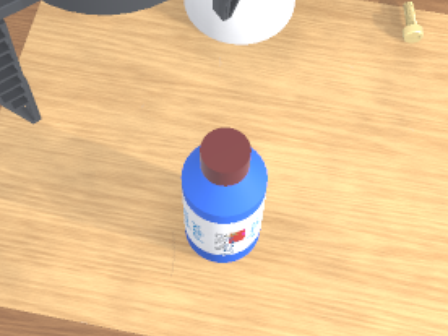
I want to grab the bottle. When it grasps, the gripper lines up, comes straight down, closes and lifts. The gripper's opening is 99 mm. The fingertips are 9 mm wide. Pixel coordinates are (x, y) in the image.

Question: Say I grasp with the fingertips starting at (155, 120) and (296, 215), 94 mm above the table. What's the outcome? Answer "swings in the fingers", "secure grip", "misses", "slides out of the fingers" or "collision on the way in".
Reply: secure grip
